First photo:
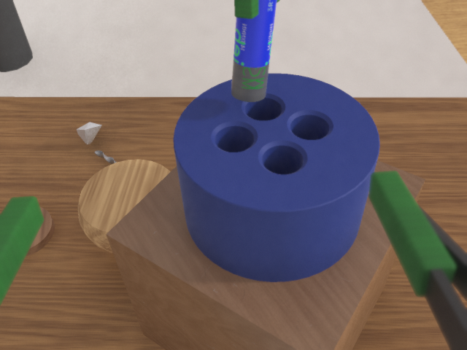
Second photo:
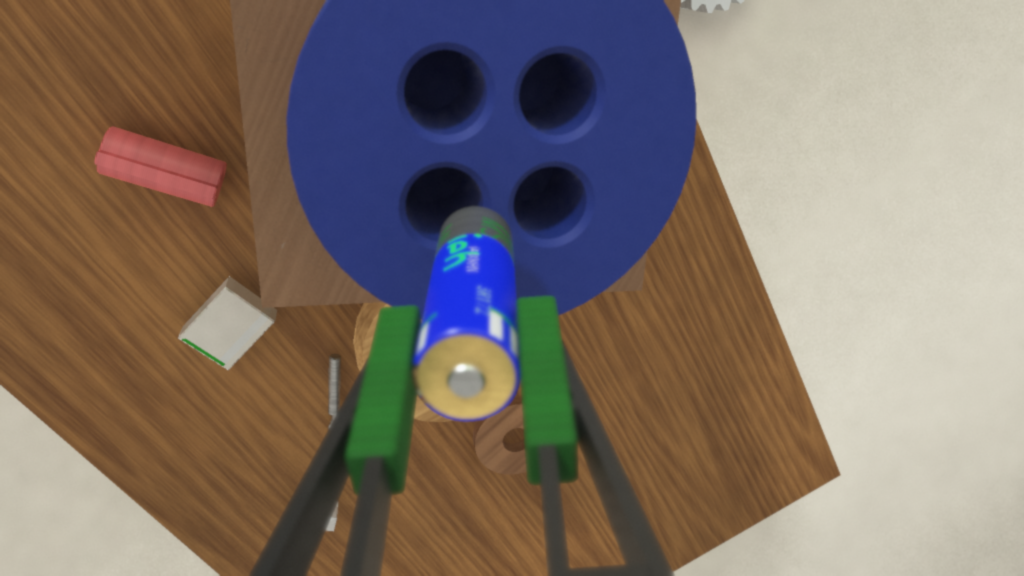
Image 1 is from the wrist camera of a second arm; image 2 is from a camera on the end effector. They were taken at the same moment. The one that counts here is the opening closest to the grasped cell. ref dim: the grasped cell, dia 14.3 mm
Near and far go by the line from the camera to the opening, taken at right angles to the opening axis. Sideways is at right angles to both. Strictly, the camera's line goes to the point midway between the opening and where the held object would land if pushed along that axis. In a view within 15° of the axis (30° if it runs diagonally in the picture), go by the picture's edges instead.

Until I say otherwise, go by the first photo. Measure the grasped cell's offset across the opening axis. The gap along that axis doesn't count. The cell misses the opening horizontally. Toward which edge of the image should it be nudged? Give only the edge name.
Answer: right
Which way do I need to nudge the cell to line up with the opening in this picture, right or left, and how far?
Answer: Right, 6.3 mm
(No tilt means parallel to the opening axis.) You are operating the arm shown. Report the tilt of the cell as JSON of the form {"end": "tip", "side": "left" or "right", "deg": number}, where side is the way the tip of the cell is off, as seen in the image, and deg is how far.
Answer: {"end": "tip", "side": "left", "deg": 5}
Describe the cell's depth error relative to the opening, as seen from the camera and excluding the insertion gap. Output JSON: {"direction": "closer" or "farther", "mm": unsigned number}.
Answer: {"direction": "closer", "mm": 1.9}
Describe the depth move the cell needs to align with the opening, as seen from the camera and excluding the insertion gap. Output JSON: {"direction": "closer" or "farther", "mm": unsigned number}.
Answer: {"direction": "farther", "mm": 1.9}
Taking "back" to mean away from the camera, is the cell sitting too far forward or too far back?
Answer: too far forward
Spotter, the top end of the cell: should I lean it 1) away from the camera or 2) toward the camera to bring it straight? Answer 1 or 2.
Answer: 2
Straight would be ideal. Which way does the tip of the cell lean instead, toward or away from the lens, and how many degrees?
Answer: Toward the lens, 10°
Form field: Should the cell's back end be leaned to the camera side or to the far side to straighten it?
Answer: The back end should be leaned 10° to the camera side.
